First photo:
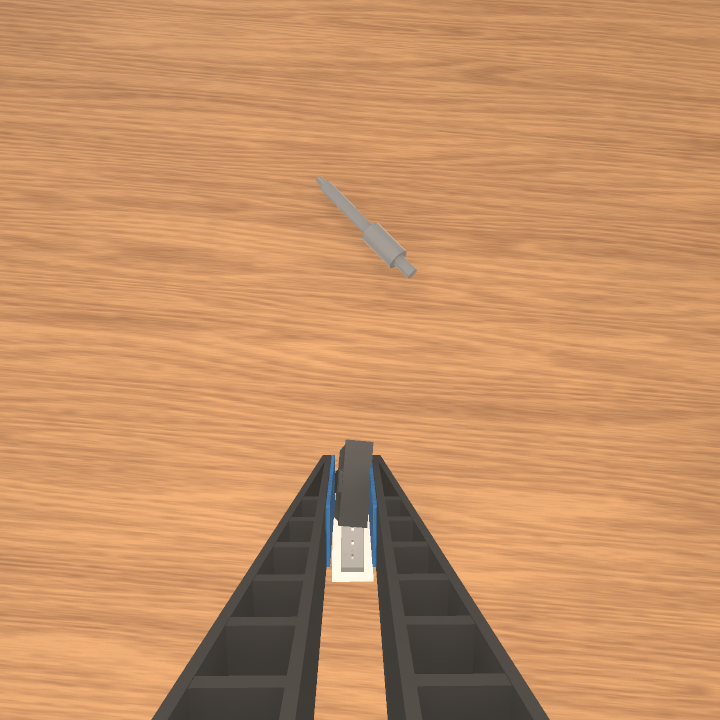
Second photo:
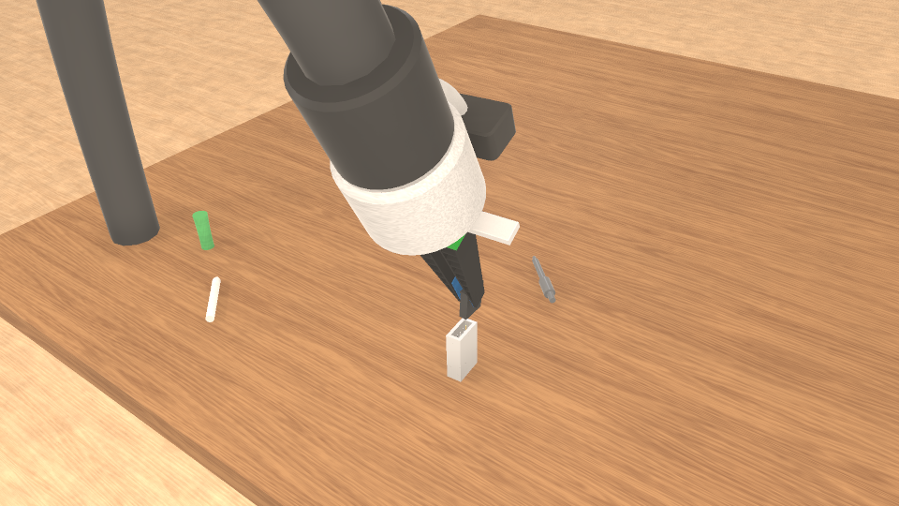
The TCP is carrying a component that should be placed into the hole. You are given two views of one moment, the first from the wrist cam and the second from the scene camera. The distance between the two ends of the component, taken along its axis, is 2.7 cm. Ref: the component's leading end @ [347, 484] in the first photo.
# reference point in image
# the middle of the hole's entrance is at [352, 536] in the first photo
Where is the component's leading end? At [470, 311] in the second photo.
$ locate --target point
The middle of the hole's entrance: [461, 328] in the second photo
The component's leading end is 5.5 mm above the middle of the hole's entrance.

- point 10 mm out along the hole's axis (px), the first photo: [352, 538]
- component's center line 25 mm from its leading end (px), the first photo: [355, 482]
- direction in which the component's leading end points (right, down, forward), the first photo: [-0.11, 0.26, 0.96]
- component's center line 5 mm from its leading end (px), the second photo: [470, 306]
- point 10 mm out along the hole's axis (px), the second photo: [461, 318]
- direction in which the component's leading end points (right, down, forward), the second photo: [-0.04, 0.77, 0.63]
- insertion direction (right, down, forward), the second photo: [0.02, 0.82, 0.57]
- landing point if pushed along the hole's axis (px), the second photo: [470, 316]
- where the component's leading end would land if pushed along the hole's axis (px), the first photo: [347, 484]
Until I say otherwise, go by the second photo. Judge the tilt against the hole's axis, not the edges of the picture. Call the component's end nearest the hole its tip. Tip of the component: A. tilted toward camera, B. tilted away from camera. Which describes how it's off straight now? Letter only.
B
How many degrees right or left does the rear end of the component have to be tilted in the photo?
3.5° left.
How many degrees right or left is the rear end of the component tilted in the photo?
3.5° right.
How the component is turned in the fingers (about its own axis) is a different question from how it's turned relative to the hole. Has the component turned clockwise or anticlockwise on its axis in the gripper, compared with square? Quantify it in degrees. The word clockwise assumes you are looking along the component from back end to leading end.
clockwise, 4.8°
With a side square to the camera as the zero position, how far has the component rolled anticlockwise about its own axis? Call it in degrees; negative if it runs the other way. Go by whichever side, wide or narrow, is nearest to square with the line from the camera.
-32.2
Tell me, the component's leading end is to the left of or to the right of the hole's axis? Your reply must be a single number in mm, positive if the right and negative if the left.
+7
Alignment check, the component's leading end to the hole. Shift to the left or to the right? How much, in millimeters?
left, 7 mm
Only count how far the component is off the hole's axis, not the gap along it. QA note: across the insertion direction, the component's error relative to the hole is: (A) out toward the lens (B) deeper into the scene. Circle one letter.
B
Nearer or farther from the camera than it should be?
farther
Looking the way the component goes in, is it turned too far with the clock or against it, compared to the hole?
With it
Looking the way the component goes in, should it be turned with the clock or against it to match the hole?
Against it
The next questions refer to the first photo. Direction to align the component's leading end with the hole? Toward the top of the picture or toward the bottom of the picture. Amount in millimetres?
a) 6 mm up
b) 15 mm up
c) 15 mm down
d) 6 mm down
c
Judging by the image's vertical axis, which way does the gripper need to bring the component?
Down
